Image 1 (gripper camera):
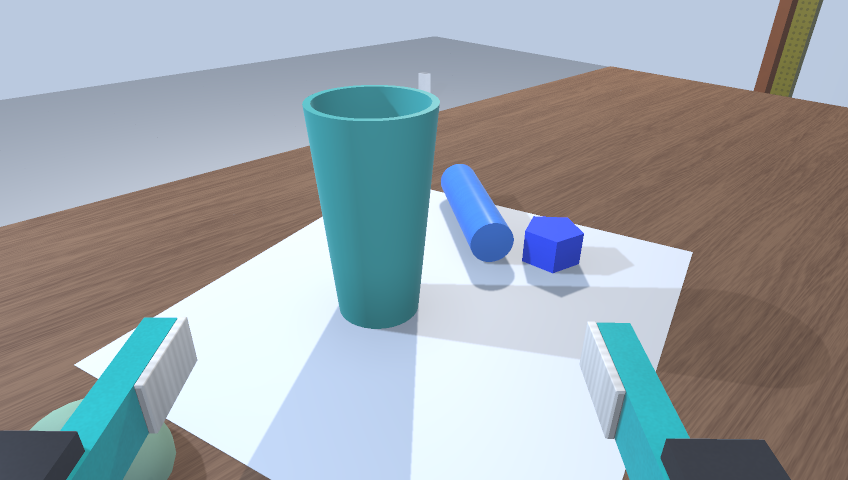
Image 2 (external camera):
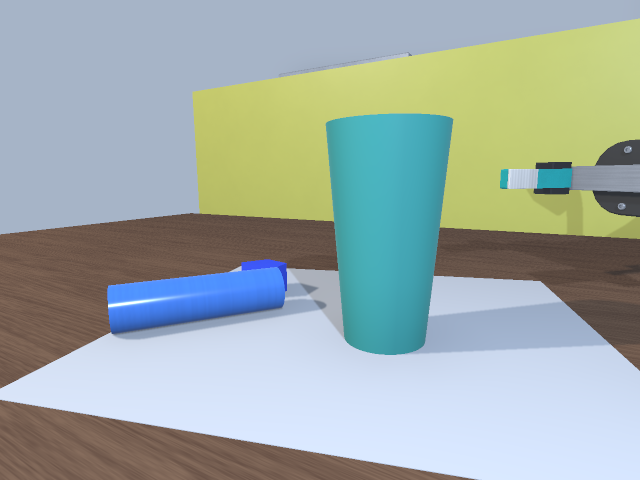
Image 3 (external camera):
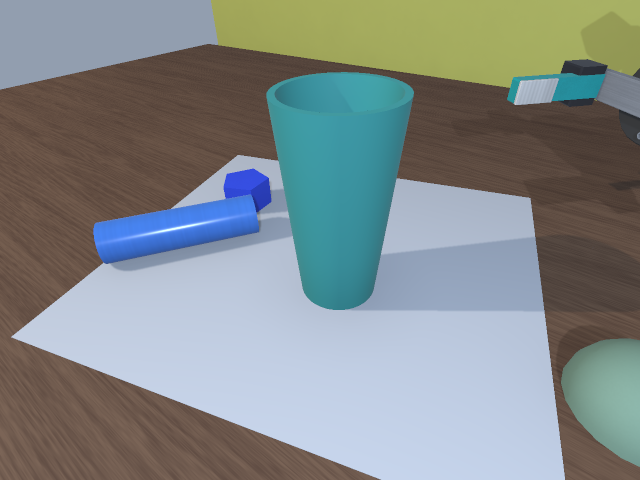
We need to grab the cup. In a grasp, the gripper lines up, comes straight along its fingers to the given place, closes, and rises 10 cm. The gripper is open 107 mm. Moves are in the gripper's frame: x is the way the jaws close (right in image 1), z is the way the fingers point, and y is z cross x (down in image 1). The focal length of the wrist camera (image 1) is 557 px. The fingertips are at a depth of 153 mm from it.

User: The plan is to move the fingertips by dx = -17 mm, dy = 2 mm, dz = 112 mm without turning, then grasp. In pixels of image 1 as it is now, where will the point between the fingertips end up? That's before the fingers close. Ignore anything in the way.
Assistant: (366, 184)

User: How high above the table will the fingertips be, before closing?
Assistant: 82 mm

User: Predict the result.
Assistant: A finger catches its edge, and pushes it aside.

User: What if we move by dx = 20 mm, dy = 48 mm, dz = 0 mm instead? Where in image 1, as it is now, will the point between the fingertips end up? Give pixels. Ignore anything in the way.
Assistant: (453, 460)

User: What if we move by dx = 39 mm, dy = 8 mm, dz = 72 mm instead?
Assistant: (498, 240)

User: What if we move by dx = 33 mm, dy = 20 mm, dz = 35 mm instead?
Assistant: (491, 322)

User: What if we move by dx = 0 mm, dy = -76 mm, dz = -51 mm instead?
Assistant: (348, 129)

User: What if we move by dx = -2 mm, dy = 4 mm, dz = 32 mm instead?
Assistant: (387, 286)

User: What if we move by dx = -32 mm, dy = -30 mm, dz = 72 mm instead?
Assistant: (309, 147)

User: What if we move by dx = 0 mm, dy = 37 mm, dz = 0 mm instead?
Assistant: (390, 435)
